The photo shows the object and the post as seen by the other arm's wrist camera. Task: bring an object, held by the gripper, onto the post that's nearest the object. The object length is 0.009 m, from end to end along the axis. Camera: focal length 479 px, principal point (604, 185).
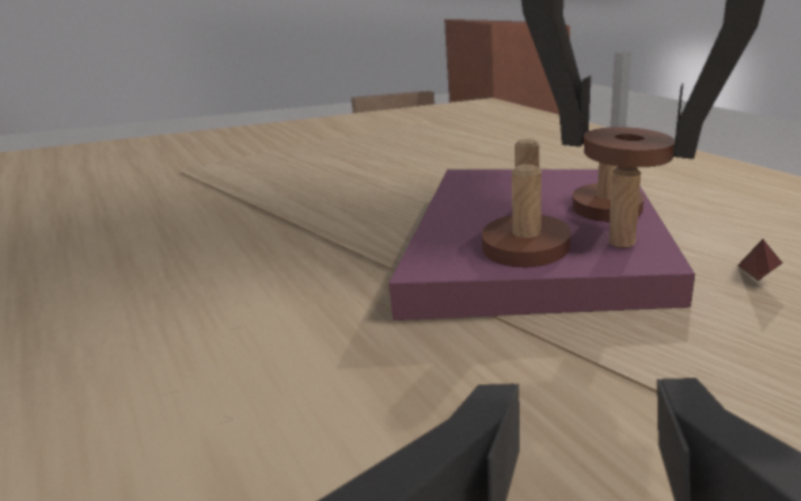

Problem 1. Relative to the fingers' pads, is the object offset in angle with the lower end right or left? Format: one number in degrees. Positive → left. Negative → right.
0.0
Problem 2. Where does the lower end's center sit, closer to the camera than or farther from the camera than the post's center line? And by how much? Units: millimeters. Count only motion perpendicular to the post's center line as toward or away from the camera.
Unclear from this view: somewhere between 7.0 mm closer and 3.0 mm farther. I'd look again from closer, or from another side.
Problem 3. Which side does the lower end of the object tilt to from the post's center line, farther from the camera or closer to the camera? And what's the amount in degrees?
0.0°
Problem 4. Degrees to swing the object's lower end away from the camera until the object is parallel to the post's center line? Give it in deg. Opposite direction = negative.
0.0
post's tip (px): (627, 168)
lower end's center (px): (628, 154)
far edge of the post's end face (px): (627, 165)
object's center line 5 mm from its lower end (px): (629, 144)
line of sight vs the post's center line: 72.3°
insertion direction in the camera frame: [-0.05, 0.94, 0.34]
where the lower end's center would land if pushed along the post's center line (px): (627, 168)
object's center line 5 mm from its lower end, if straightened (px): (629, 144)
